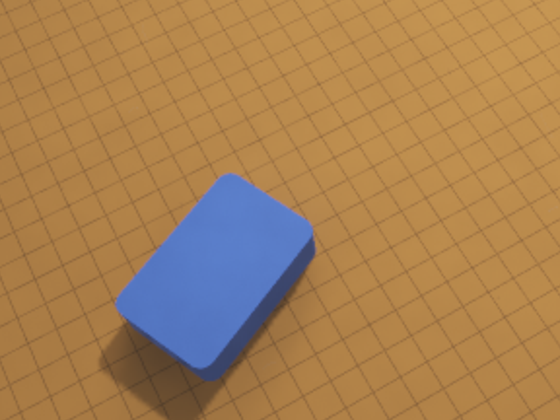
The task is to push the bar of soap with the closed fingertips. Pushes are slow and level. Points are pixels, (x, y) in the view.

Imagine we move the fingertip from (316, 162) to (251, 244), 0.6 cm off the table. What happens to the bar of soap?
It slides along with almost no turn.
